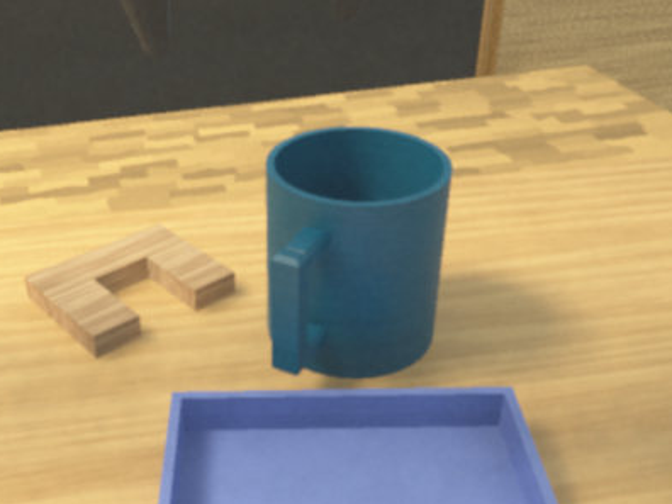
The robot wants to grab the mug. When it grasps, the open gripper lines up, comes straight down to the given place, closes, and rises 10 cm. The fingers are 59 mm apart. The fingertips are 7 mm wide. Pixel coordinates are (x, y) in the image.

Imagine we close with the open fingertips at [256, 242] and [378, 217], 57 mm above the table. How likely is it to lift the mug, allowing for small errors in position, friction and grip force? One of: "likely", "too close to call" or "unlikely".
likely
